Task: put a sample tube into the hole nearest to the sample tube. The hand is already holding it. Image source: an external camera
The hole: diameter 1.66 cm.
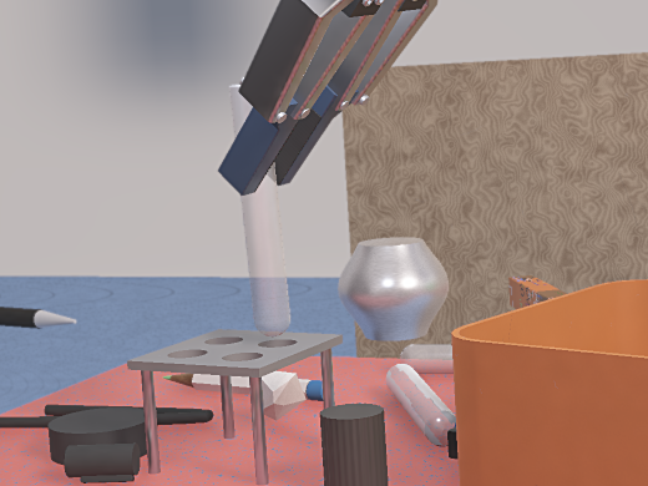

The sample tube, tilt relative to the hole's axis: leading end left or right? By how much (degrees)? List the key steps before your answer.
Leading end at (274,335)
50 mm back along its center line: (261,219)
If it were straight, that would be at (266,218)
The difference has a component of 4.5 px left
At about 2.4 px/mm, that's 4.5 / 2.4 = 1.9 mm
Its rear end leans asin(1.9 / 50) = 2° that way, so its leading end points right
Answer: Right, 2°
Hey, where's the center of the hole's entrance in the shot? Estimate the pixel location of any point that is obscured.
(277,343)
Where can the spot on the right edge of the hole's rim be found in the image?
(297,341)
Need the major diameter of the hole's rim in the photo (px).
39 px
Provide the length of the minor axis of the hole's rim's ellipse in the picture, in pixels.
8 px
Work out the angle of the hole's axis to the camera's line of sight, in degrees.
79°
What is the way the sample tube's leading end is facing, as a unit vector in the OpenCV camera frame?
[0.09, 0.98, 0.15]
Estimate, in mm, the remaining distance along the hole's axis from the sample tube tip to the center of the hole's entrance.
2.7 mm
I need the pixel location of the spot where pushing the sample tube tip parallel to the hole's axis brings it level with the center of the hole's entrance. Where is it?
(274,342)
